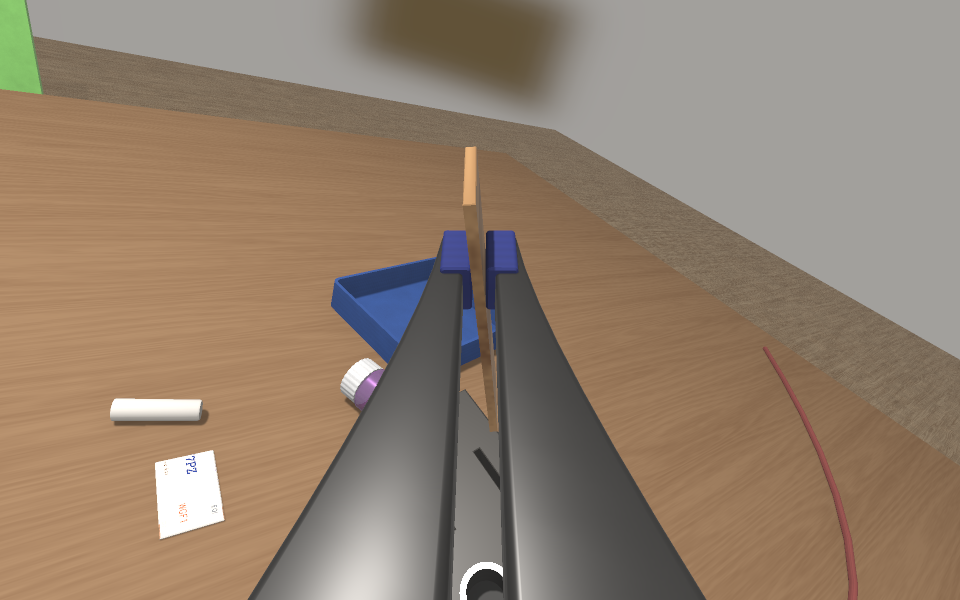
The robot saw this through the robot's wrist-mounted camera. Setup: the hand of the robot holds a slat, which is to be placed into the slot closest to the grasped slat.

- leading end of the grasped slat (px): (493, 402)
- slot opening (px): (491, 471)
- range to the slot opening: 20.6 cm
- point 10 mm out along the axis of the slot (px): (492, 459)
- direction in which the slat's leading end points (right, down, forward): [0.08, 0.68, 0.73]
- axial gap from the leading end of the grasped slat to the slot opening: 43.8 mm
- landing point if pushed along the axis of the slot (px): (490, 462)

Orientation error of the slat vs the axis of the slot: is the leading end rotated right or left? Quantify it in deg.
right, 4.3°

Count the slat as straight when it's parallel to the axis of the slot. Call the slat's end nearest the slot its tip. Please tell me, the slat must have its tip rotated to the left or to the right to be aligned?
To the left.

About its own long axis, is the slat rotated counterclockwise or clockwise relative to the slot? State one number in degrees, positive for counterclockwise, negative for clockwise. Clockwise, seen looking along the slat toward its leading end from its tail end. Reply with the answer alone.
-33.5

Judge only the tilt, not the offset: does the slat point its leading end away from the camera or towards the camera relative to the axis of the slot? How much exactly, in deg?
away, 3.2°

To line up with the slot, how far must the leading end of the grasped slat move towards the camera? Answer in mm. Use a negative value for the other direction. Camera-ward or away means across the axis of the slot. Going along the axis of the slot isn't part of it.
3.8

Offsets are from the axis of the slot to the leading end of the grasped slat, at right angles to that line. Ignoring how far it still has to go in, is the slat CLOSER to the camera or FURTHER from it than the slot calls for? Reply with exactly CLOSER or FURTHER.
FURTHER
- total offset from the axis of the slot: 3.9 mm
